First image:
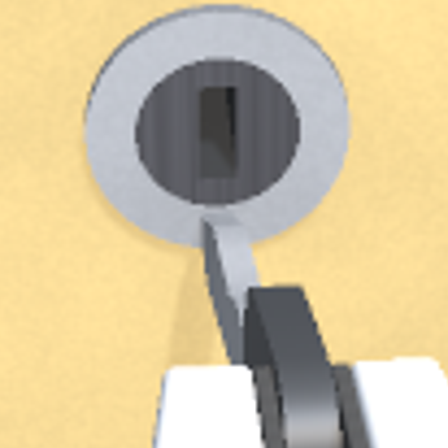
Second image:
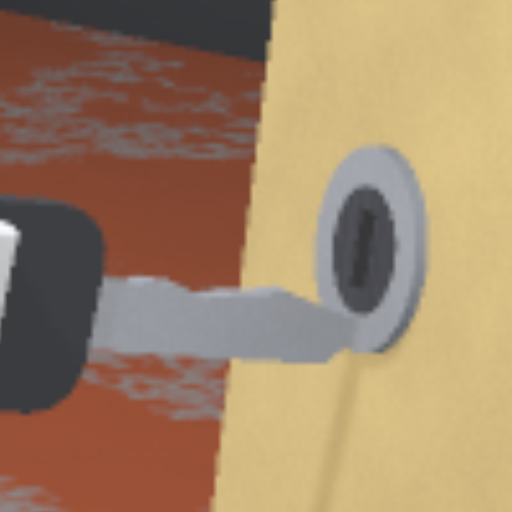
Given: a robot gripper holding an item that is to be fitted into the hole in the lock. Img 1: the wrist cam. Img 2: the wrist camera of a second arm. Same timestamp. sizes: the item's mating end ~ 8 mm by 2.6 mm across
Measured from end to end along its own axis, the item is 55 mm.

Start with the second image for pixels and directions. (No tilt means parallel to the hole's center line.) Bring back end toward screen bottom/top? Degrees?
Toward screen bottom, 5°
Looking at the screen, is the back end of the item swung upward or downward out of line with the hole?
upward
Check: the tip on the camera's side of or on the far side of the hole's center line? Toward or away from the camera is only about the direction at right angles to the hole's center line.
Far side
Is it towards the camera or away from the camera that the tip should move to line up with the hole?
Towards
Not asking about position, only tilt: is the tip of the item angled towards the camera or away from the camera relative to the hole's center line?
Away
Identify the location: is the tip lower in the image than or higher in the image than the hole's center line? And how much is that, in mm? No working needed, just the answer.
Lower, 8.4 mm
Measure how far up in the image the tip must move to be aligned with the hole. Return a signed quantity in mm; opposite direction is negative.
8.4
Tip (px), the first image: [216, 225]
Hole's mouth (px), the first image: [217, 133]
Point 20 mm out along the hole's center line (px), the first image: [232, 250]
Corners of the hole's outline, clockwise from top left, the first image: [197, 88], [237, 86], [237, 177], [198, 179]
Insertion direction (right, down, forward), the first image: [-0.03, -0.51, 0.86]
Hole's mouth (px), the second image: [363, 250]
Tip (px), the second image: [348, 328]
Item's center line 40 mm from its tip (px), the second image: [31, 306]
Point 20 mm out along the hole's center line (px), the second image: [197, 256]
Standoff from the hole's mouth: 0.4 mm
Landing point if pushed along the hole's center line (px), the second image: [351, 327]
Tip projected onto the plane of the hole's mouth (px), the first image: [216, 223]
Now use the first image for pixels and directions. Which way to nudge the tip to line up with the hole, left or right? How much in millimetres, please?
Right, 1.0 mm
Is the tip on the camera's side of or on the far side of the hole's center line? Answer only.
Far side
